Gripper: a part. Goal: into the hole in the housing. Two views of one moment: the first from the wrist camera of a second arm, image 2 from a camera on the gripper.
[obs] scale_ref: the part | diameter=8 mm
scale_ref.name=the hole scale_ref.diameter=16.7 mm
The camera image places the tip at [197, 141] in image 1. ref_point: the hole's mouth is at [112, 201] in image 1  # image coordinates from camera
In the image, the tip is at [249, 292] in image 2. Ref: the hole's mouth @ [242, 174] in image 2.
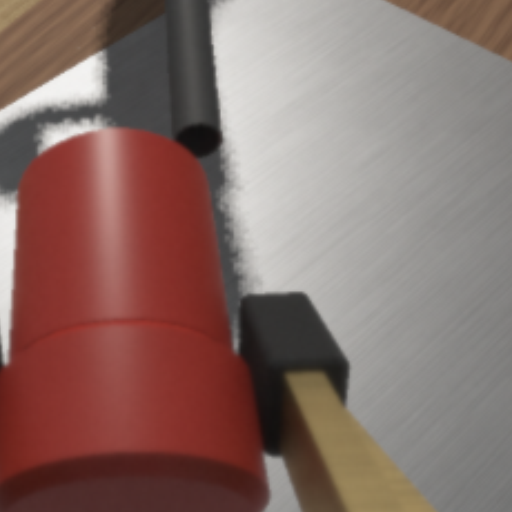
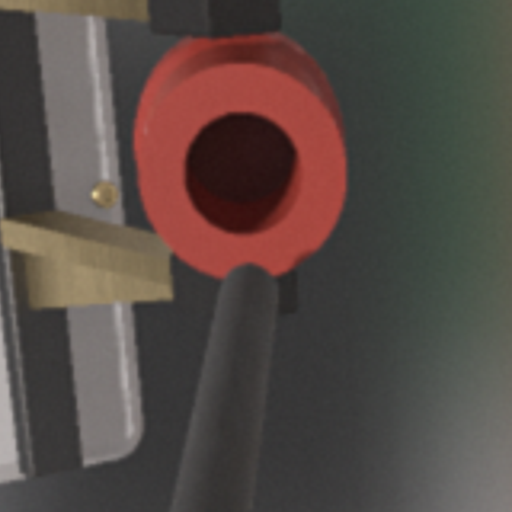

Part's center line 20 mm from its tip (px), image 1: [190, 57]
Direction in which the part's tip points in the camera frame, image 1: [-0.03, 0.85, -0.52]
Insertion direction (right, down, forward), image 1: [0.01, 0.82, -0.57]
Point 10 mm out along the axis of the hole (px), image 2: [243, 184]
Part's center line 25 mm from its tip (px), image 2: [241, 337]
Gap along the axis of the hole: 11.9 mm
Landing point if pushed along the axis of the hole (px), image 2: [248, 276]
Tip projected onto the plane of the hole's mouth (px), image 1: [205, 195]
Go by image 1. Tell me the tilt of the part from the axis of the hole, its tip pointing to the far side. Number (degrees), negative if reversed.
3
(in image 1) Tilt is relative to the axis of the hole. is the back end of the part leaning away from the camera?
no
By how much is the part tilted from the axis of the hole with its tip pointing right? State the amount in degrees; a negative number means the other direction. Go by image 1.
-3
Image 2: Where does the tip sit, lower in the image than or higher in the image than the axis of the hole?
Lower
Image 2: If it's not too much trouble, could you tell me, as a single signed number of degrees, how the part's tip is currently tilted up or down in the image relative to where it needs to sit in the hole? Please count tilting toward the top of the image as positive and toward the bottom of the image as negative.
+2°
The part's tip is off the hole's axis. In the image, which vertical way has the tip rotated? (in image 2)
Up
